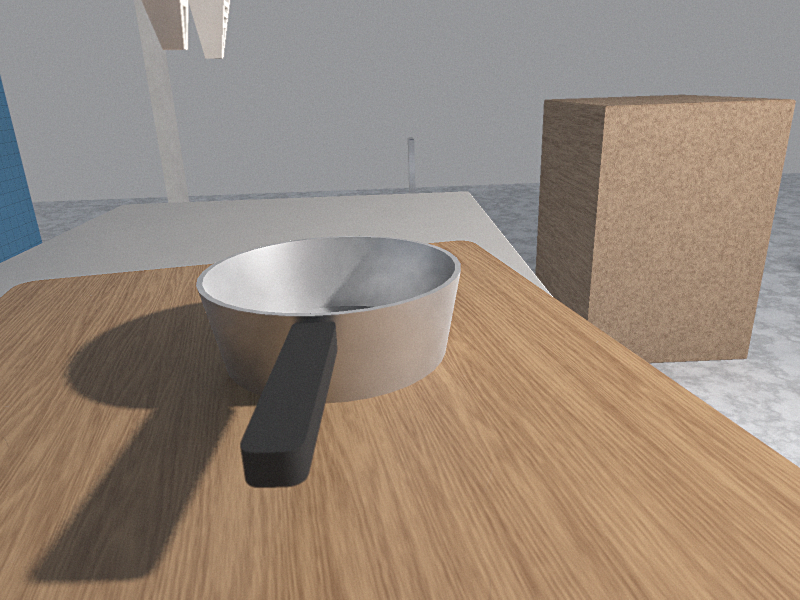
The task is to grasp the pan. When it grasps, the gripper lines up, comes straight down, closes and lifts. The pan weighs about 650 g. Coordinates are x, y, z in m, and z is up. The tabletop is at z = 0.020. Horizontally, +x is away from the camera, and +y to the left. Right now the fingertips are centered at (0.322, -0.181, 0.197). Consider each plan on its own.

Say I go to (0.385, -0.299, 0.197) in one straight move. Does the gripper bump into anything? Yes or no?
No

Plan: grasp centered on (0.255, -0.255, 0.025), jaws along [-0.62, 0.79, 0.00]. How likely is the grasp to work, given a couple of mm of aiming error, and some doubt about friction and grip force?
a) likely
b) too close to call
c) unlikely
c
